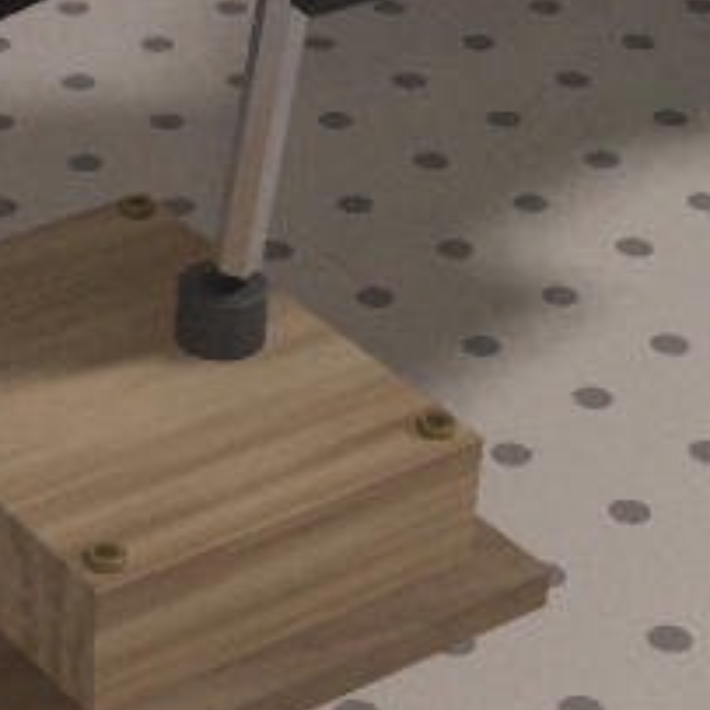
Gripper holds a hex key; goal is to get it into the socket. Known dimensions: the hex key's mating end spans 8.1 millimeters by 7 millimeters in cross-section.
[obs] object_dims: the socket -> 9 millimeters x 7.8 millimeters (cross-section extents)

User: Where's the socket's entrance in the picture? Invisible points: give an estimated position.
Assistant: (222, 282)

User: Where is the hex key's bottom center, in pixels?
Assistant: (235, 265)

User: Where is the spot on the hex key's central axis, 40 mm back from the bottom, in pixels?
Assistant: (272, 62)

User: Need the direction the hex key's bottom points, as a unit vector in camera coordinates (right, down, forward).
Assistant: [-0.12, 0.67, 0.74]

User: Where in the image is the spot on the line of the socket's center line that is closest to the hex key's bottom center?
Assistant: (223, 257)

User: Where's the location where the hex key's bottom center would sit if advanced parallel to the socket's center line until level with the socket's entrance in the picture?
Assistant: (234, 289)

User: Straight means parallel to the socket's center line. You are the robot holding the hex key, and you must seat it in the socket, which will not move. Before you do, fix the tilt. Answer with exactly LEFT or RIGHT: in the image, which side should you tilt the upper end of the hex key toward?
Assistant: LEFT

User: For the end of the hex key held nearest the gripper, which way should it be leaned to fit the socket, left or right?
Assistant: left

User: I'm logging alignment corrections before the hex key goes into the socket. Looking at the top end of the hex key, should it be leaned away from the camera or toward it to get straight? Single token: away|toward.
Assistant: away

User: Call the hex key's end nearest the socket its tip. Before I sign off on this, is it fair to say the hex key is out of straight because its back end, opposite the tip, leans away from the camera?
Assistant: No

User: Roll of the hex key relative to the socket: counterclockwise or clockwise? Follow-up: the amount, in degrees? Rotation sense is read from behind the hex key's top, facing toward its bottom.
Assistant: Can't tell exactly from this view: somewhere between 19.0 deg clockwise and 14.0 deg counterclockwise. I'd look again from closer, or from another side.

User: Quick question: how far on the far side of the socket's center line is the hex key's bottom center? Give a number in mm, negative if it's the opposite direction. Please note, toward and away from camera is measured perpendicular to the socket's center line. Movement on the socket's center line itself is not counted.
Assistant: -2.3

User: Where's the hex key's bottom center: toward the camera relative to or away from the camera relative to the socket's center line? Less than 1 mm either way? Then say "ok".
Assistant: toward
